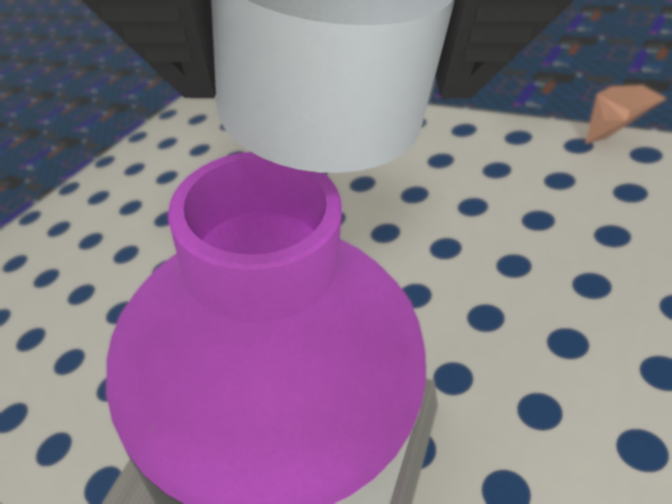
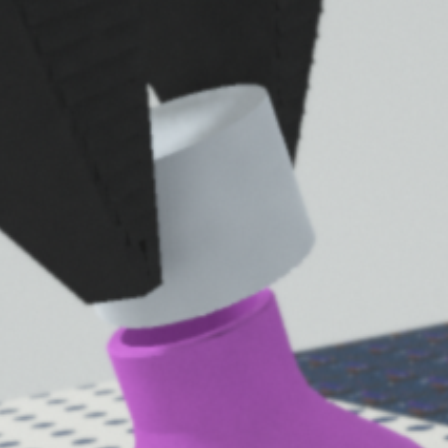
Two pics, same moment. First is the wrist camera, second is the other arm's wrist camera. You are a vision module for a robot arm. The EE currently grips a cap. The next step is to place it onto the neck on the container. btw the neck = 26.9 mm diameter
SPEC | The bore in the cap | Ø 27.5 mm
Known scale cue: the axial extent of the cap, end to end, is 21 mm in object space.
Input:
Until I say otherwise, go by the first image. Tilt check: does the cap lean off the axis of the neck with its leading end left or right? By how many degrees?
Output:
Left, 4.2°

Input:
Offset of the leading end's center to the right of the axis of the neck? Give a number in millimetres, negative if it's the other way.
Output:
+10.6

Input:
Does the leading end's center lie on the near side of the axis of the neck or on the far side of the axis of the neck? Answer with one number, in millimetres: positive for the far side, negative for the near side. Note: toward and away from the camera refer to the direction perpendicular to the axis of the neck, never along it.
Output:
+11.4

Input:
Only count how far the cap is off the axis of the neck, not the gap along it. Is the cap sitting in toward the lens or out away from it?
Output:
out
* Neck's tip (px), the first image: (255, 202)
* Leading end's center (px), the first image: (320, 108)
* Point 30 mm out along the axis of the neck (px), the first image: (238, 10)
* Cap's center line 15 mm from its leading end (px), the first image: (330, 14)
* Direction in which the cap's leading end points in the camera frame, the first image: [-0.10, 0.67, 0.74]
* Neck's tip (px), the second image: (189, 317)
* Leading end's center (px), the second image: (206, 274)
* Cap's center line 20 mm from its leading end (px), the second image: (156, 141)
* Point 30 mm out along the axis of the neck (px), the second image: (126, 127)
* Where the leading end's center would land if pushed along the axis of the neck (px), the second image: (226, 334)
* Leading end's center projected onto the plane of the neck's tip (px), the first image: (319, 155)

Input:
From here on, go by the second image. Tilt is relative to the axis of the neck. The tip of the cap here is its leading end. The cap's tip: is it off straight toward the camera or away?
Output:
Away, by 3.4°.

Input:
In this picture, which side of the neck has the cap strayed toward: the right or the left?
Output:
It has strayed toward the right.

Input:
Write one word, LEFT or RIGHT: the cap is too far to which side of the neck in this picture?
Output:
RIGHT
